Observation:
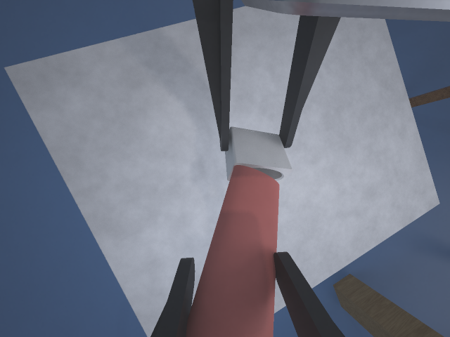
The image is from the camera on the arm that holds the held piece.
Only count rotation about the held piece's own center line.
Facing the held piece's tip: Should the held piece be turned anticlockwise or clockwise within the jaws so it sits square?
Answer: Clockwise
